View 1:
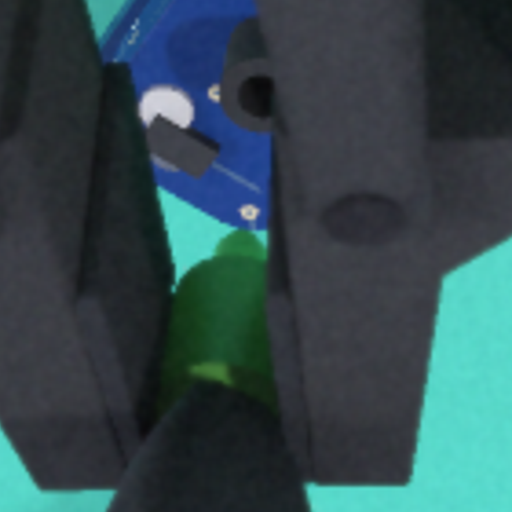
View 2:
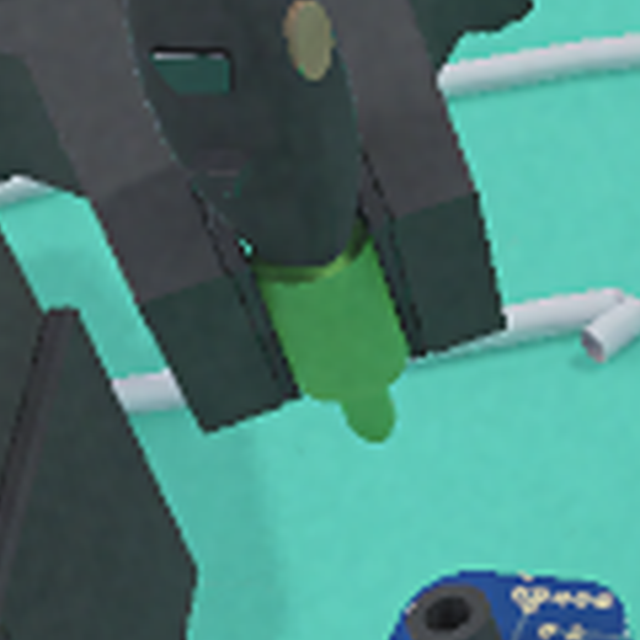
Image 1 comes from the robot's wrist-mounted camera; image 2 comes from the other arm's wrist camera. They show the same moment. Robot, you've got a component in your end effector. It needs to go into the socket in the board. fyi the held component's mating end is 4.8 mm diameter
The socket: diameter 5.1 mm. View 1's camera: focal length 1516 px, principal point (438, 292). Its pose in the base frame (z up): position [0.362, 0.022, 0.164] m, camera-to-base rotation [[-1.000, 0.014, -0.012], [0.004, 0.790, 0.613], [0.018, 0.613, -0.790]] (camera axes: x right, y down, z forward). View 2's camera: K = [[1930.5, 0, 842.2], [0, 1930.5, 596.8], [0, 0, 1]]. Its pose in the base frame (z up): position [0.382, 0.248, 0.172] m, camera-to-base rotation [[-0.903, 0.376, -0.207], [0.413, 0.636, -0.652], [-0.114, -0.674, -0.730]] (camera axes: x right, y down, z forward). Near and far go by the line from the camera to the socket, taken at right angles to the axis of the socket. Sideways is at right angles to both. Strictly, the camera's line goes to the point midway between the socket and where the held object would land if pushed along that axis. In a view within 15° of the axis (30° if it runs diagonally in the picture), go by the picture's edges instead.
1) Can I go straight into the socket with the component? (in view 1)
Yes. It's lined up and straight, so guide it straight in.
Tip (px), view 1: (242, 241)
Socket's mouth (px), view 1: (261, 96)
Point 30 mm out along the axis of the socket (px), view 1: (236, 272)
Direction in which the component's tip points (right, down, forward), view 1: [-0.03, -0.63, 0.78]
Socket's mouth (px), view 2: (447, 614)
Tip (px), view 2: (378, 433)
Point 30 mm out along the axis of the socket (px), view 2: (362, 398)
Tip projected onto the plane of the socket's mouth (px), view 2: (448, 613)
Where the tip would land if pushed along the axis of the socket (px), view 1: (263, 96)
